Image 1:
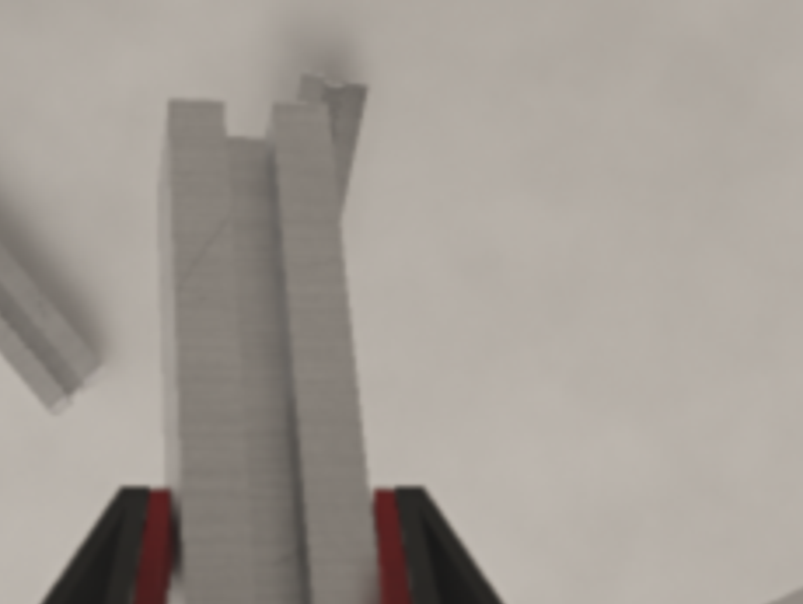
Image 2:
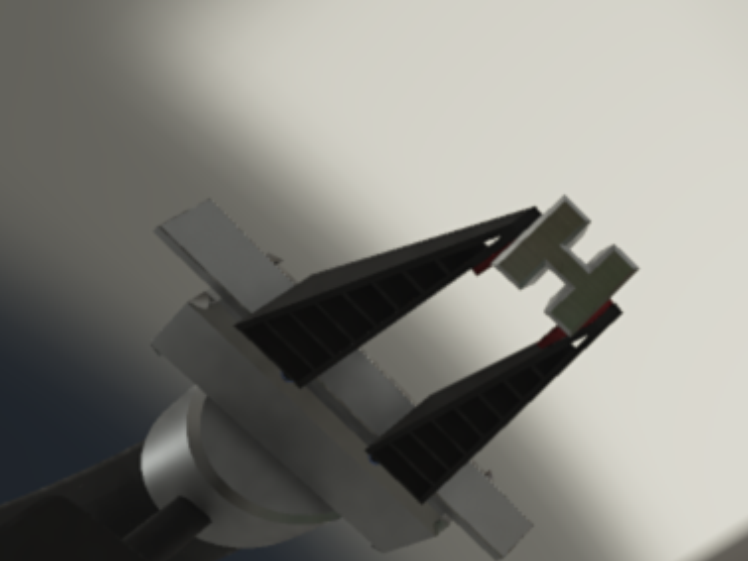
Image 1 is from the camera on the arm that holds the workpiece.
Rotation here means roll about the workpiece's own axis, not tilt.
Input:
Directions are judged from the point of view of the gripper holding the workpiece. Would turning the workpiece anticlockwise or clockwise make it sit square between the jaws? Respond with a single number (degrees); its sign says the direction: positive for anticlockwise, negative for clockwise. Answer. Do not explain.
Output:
7.0
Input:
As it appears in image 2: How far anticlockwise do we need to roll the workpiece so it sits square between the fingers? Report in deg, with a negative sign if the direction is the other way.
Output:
-7.0
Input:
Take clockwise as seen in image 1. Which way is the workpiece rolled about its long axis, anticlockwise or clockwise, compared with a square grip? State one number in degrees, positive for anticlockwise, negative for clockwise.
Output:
-7.0
